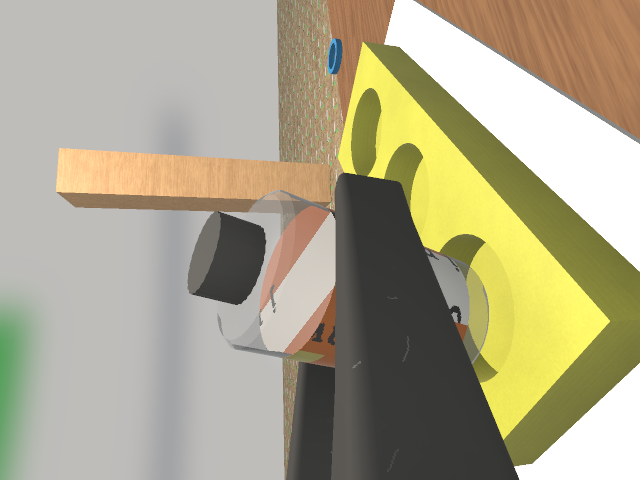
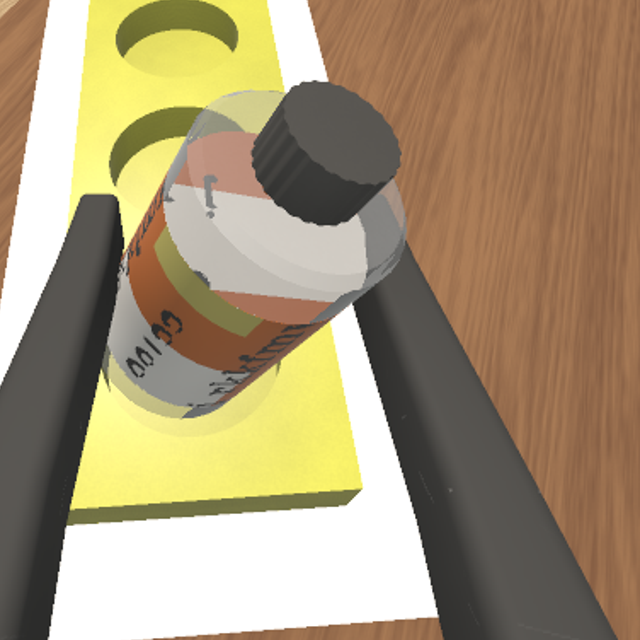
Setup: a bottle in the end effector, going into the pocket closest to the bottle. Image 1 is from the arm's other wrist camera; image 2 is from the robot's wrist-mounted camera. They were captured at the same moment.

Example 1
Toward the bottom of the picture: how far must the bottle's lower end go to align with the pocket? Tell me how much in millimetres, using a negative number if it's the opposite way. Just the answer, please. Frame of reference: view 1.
-4

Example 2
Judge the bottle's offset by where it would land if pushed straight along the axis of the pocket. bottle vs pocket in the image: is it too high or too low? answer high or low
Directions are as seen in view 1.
low

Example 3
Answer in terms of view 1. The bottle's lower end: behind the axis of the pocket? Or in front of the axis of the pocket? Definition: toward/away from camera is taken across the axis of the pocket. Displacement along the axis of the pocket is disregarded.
behind

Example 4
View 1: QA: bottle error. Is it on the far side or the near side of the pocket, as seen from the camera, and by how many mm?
Far side, 2 mm

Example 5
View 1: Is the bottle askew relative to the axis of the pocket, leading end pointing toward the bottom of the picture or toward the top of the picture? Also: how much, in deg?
13 degrees down

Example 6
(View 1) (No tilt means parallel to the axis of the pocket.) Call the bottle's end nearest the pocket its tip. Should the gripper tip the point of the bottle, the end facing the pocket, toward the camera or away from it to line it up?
Toward the camera

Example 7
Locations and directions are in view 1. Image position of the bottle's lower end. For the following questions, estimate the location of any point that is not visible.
(439, 320)

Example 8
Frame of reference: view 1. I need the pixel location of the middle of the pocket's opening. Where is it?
(464, 306)

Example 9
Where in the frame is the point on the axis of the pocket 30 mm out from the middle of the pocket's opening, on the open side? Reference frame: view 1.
(384, 309)

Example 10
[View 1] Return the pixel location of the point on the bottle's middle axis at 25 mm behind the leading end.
(384, 304)

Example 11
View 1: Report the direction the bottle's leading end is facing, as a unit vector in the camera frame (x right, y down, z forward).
[0.83, 0.29, 0.48]

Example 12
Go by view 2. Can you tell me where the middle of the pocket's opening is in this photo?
(190, 341)

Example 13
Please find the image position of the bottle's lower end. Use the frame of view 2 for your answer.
(173, 336)

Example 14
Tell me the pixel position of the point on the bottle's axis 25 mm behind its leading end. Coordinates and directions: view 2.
(207, 294)

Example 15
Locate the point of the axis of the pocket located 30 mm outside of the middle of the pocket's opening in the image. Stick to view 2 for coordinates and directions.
(187, 291)

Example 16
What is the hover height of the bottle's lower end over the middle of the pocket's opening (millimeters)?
9

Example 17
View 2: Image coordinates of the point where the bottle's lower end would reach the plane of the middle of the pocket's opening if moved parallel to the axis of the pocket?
(174, 348)

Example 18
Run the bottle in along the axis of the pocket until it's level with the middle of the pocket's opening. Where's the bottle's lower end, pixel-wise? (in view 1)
(461, 319)
